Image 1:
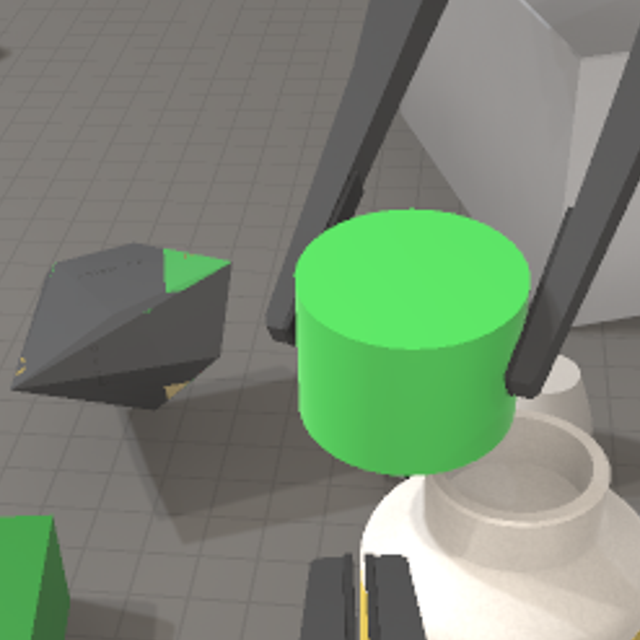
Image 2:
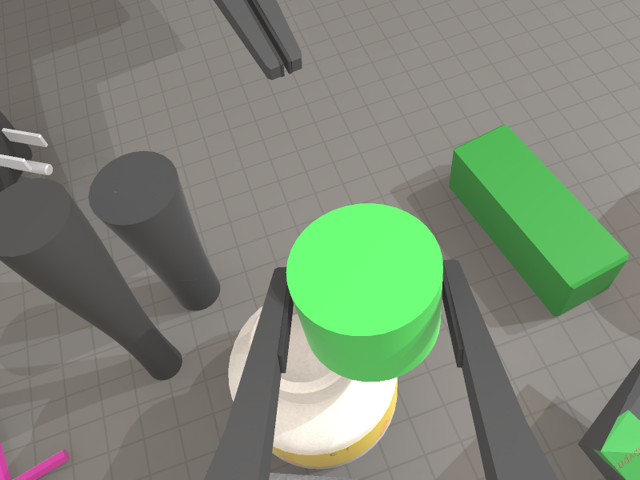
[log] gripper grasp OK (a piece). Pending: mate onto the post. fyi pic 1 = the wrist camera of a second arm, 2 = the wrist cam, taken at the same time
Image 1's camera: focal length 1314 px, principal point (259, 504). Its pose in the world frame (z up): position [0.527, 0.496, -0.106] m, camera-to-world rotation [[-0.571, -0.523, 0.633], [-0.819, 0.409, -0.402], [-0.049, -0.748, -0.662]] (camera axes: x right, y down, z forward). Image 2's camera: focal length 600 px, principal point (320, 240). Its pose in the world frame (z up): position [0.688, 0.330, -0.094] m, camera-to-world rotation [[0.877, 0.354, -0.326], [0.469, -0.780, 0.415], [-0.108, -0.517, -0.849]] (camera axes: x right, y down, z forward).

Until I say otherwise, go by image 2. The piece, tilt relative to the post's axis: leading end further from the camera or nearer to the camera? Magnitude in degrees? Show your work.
Leading end at (371, 317)
20 mm back along its center line: (365, 276)
If it were straight, that would be at (368, 281)
The difference has a component of 5.6 px further from the camera
At about 3.92 px/mm, that's 5.6 / 3.92 = 1.4 mm
Its top leans asin(1.4 / 20) = 4° that way, so its leading end points nearer to the camera
Answer: Nearer, 4°

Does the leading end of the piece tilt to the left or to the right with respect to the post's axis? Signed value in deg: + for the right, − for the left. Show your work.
Leading end at (371, 317)
20 mm back along its center line: (365, 276)
If it were straight, that would be at (368, 281)
The difference has a component of 1.8 px to the left
At about 4.39 px/mm, that's 1.8 / 4.39 = 0.4 mm
Its top leans asin(0.4 / 20) = 1° that way, so its leading end points to the right
Answer: 1
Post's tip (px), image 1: (517, 462)
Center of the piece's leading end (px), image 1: (406, 402)
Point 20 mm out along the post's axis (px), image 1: (527, 361)
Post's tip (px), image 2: (302, 338)
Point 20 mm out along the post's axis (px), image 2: (291, 307)
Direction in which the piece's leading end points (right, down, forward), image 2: [0.14, 0.57, 0.81]
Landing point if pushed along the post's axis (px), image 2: (372, 329)
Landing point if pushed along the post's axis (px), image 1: (405, 440)

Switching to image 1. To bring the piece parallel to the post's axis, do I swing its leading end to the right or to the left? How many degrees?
Right, 1°
